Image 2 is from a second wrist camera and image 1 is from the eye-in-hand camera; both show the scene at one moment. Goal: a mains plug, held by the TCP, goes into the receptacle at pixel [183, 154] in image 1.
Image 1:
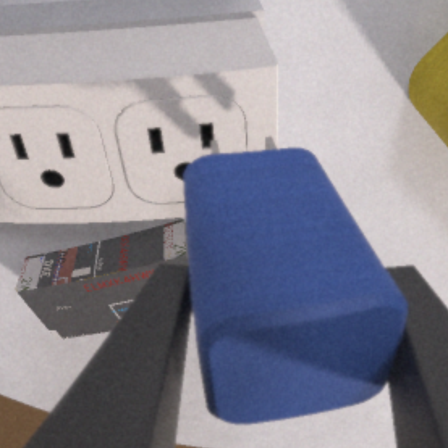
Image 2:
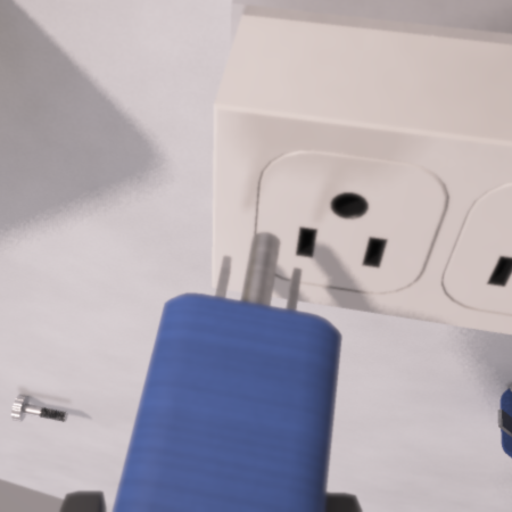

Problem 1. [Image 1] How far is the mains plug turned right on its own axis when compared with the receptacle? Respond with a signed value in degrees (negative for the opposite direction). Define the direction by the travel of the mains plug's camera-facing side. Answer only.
3

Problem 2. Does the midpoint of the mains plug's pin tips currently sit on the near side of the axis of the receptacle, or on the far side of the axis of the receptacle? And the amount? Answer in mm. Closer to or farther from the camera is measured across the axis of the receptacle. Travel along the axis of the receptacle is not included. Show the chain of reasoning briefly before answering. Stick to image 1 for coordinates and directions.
Image 1: leading end at (241, 168), receptacle at (183, 154)
Image 2: leading end at (263, 255), receptacle at (344, 228)
Let g be the gap along the axis, d the offset away from image 1's camera, and s the offset to the right in image 1
s ≈ 13.5 mm
In image 1 it looks 4.3 mm out along the axis: 0.63 g + 0.77 d - 0.07 s = 4.3
In image 2 it looks 5.9 mm out along the axis: 0.72 g - 0.69 d - 0.03 s = 5.9
Solving: g = 8.6 mm, d = -0.2 mm
Final answer: Near side, 0.2 mm

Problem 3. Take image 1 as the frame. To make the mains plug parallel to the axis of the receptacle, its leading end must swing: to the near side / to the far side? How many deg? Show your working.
Leading end at (241, 168)
50 mm back along its center line: (289, 321)
If it were straight, that would be at (290, 350)
The difference has a component of 25.0 px to the near side
At about 2.72 px/mm, that's 25.0 / 2.72 = 9.2 mm
Its rear end leans asin(9.2 / 50) = 11° that way, so its leading end points to the far side
Final answer: Near side, 11 degrees
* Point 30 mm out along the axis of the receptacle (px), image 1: (192, 243)
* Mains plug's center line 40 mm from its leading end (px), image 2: (223, 487)
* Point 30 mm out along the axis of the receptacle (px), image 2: (331, 369)
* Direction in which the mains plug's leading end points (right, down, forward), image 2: [0.18, -0.84, 0.51]
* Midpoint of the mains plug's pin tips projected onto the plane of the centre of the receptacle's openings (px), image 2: (270, 221)
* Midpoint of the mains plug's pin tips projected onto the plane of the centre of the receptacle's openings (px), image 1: (236, 146)
